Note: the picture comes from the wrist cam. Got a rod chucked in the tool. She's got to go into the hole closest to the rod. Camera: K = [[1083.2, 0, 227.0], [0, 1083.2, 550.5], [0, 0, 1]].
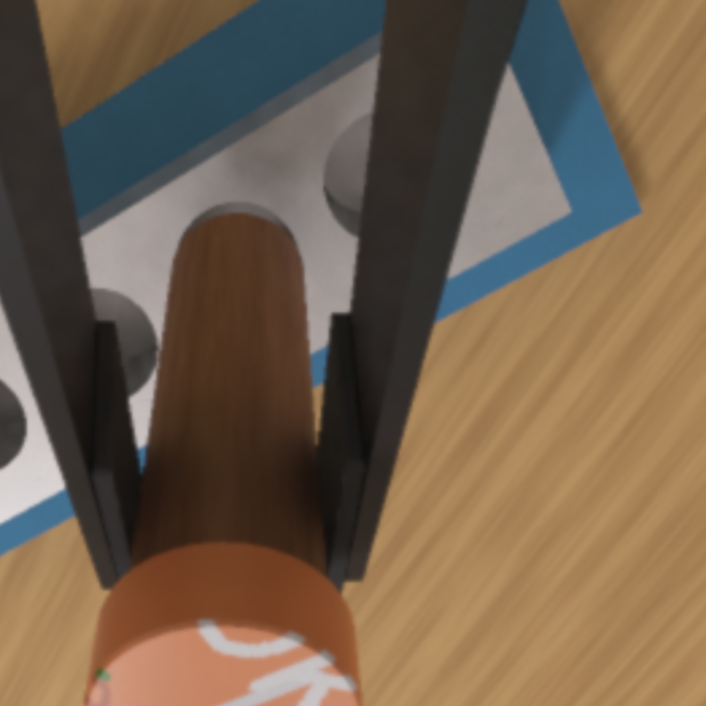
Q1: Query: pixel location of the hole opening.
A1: [237, 266]
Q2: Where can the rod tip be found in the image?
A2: [237, 273]
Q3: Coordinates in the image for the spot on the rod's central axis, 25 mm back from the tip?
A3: [235, 341]
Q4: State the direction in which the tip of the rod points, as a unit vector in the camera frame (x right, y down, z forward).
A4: [0.02, -0.64, 0.77]
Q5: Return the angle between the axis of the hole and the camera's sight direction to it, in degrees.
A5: 14.3
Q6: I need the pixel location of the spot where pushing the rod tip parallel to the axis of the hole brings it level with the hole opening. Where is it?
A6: [239, 249]
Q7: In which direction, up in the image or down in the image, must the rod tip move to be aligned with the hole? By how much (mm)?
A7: 3 mm down
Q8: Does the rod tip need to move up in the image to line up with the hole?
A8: No
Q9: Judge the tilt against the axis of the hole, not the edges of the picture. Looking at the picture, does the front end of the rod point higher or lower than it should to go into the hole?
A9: higher
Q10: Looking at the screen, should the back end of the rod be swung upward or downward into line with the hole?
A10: upward
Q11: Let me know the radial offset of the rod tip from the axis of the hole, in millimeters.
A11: 3
